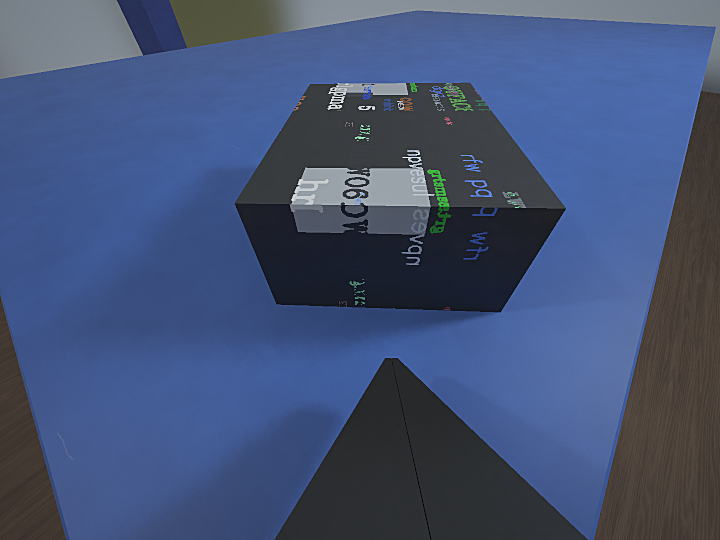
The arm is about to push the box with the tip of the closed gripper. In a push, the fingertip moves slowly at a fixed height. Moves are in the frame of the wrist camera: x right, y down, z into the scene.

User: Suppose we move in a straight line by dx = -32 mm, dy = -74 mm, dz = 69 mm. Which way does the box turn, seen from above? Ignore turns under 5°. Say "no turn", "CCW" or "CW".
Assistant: CW
